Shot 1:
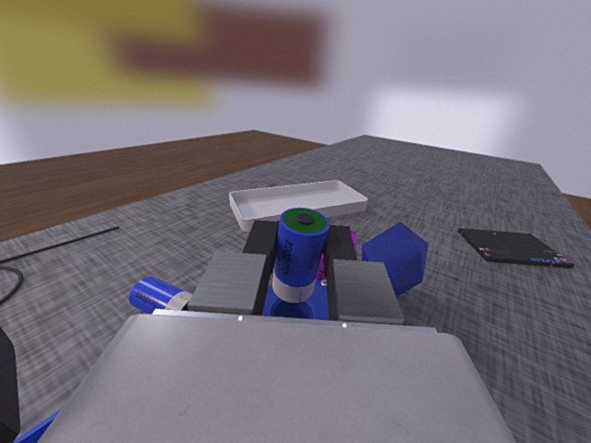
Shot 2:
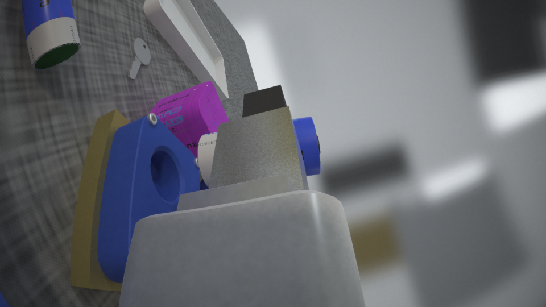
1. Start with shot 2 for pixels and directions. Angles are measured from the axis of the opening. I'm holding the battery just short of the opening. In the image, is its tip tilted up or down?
Up

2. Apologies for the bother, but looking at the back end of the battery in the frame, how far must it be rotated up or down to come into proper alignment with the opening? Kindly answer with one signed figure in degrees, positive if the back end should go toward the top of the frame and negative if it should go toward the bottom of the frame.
+6.0°

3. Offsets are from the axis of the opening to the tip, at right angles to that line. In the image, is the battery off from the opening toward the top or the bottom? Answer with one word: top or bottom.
top

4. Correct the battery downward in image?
Yes
